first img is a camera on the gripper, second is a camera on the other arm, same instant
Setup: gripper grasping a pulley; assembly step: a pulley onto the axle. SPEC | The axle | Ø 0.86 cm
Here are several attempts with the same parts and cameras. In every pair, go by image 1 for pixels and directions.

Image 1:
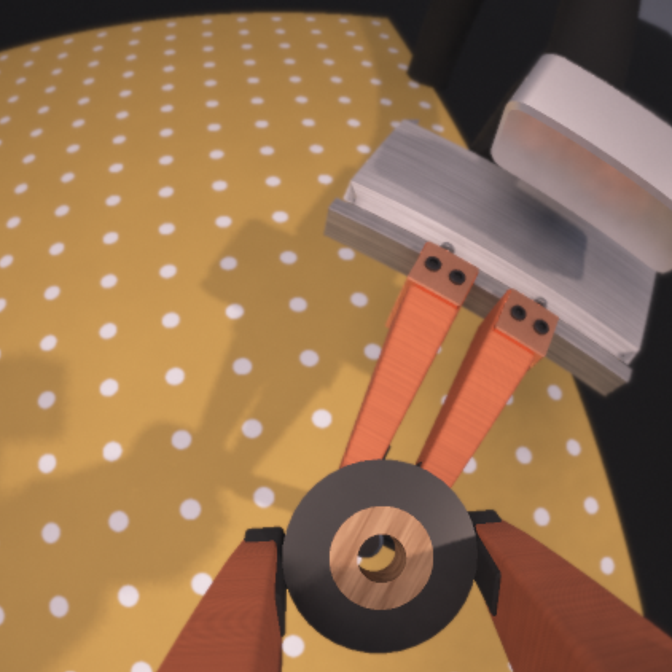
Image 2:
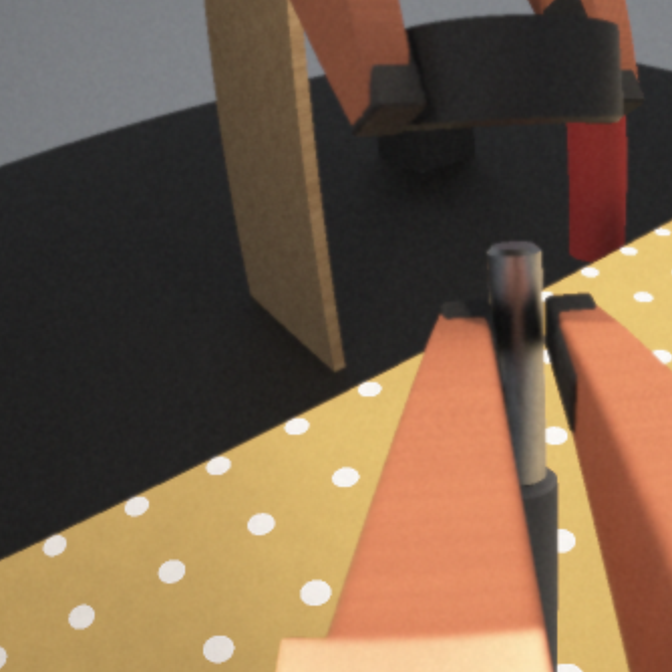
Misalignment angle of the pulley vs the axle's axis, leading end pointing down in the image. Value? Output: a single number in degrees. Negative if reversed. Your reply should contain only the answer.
0

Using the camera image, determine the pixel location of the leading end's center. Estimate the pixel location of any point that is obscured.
(373, 549)

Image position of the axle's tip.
(366, 541)

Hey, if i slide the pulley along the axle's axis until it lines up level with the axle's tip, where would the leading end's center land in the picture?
(366, 541)

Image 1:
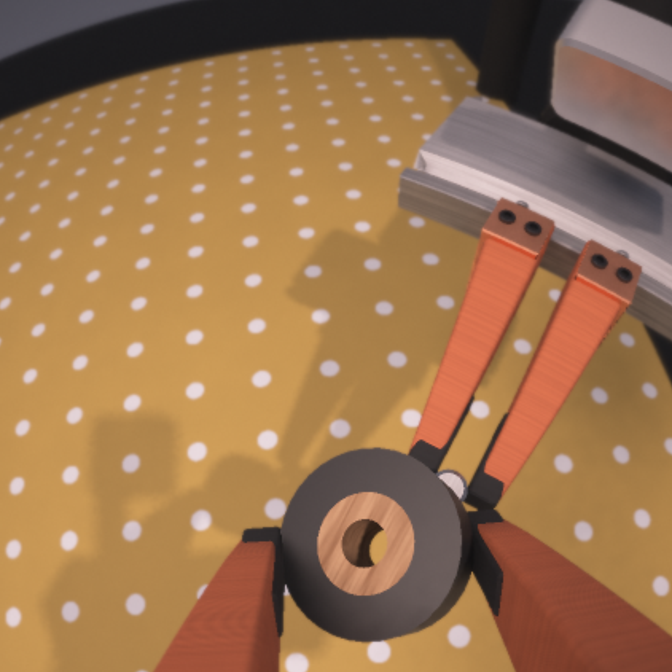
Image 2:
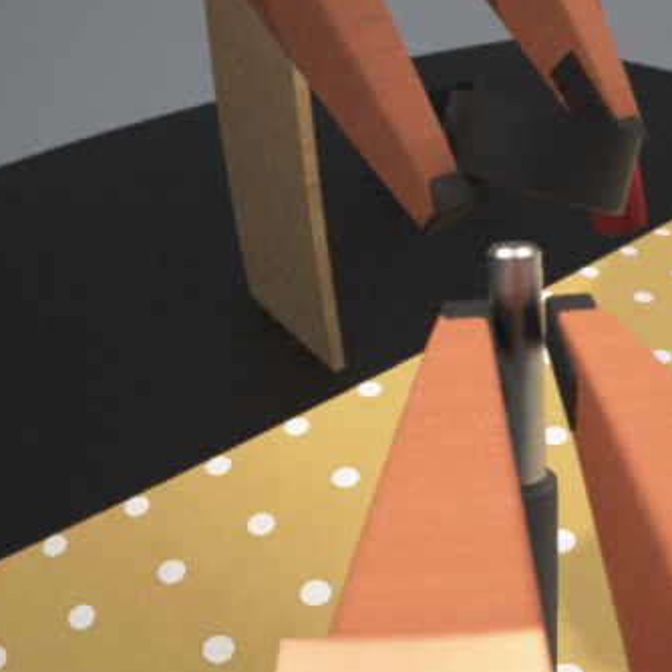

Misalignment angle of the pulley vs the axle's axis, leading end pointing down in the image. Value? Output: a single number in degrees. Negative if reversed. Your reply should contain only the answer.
6

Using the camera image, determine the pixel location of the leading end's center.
(389, 550)

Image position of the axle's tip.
(448, 488)

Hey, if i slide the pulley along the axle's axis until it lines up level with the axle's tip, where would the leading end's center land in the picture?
(391, 549)

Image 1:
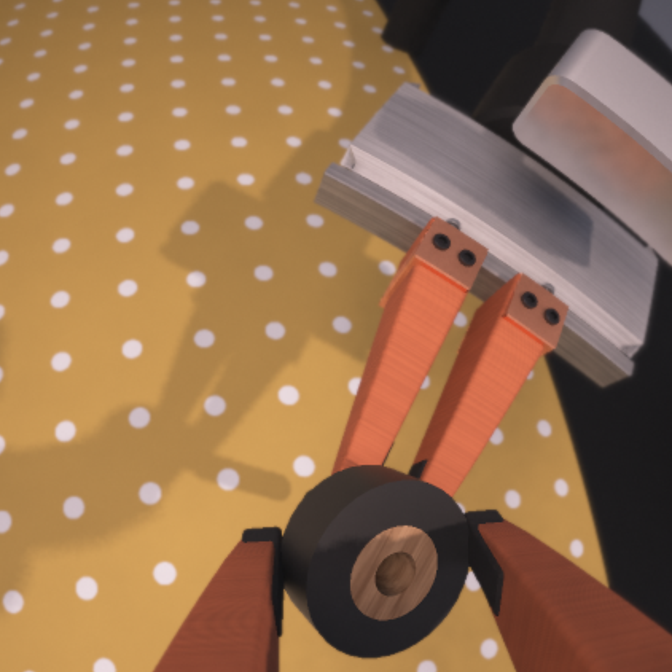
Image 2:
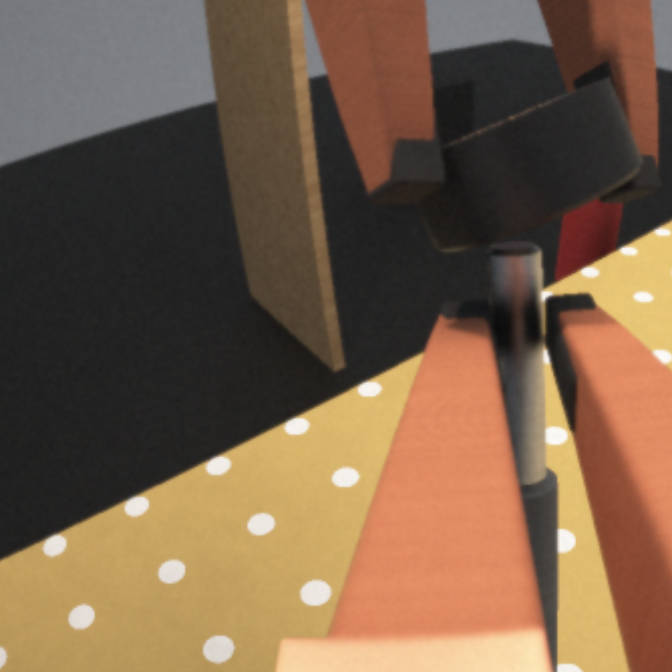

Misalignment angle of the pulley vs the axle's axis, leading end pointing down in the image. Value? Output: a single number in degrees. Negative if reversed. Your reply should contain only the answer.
-11

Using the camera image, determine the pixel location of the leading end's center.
(359, 548)

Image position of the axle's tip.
(372, 550)

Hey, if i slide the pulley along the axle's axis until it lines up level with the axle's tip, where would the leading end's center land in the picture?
(354, 543)

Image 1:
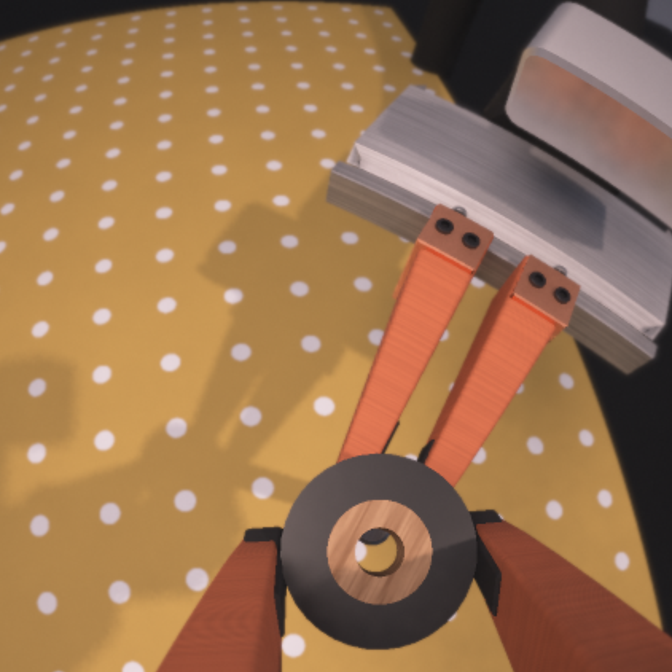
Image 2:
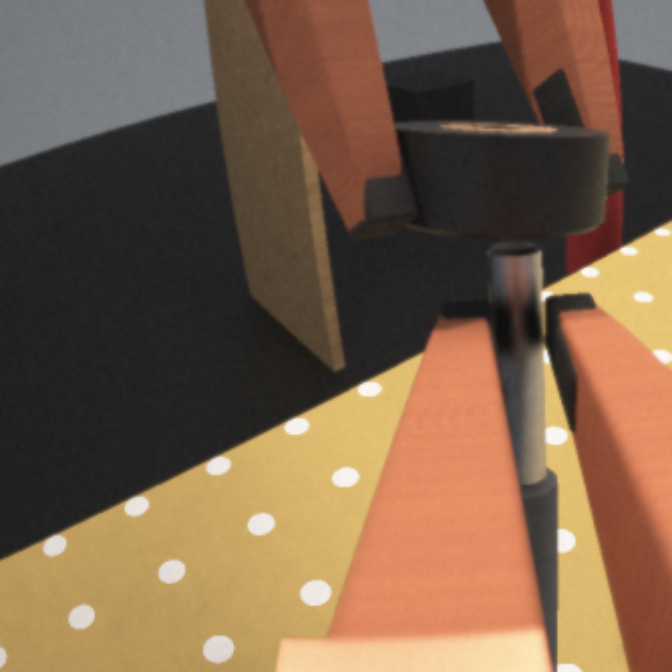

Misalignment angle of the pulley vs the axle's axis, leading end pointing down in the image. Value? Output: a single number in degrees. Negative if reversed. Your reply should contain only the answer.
5

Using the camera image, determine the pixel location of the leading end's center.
(375, 550)

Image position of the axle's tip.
(372, 525)

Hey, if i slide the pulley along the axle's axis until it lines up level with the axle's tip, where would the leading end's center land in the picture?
(373, 548)
